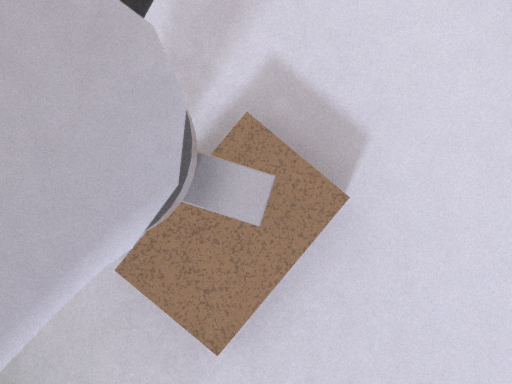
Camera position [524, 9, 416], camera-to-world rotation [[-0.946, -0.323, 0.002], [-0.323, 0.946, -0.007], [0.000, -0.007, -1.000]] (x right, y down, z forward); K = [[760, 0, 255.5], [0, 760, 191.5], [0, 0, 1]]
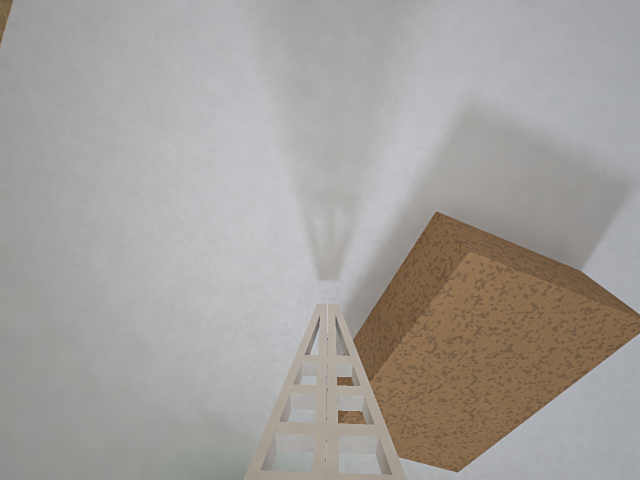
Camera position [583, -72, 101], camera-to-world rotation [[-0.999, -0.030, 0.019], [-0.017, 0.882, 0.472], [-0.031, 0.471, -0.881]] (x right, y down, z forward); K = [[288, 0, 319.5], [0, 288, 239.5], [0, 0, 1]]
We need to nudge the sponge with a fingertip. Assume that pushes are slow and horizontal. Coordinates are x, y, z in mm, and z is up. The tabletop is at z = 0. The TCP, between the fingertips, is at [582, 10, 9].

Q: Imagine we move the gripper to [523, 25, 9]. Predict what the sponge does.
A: It slides, and turns clockwise by about 15° (seen from above).

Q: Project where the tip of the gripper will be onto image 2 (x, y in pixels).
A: [461, 340]

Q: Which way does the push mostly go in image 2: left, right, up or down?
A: right

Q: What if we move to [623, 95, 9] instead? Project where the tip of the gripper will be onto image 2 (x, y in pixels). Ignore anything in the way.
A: [249, 423]

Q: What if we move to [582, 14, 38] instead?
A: [326, 377]
